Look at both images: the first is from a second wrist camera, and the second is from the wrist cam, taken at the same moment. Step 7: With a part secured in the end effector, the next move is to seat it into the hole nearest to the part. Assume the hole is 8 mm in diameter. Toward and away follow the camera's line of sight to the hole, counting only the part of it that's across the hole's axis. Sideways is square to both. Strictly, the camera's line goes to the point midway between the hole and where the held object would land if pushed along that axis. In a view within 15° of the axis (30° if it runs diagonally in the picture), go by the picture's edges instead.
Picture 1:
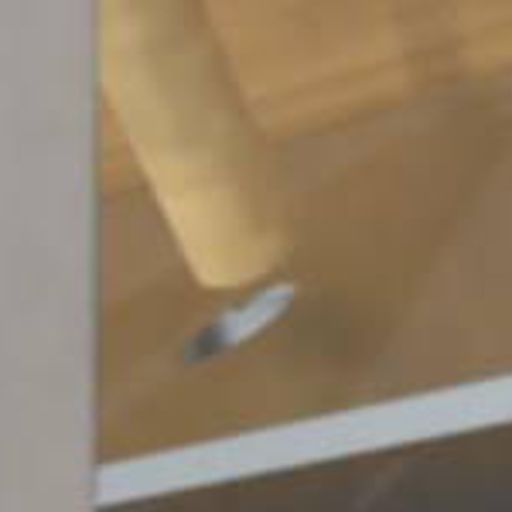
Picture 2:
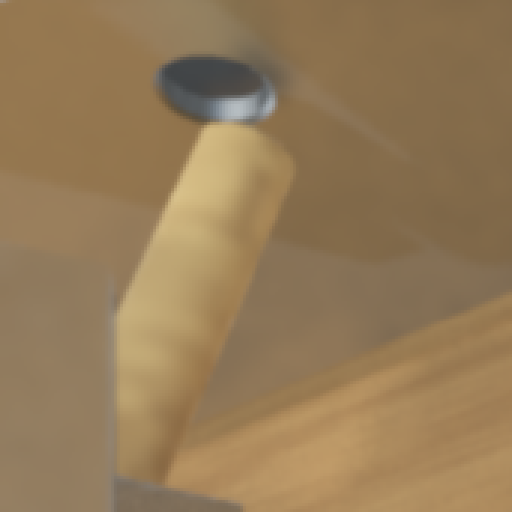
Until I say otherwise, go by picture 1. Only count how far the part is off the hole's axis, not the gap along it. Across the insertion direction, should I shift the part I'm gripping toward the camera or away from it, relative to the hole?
I should shift it toward the camera.
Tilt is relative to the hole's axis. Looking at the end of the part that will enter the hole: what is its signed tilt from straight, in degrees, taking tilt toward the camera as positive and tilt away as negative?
-21°
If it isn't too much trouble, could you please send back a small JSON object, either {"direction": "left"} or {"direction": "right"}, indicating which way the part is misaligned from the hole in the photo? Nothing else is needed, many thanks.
{"direction": "right"}
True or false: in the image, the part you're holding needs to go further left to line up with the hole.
True
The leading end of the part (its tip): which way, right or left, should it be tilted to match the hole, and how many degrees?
Right, 3°
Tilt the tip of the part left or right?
Right
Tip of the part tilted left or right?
Left
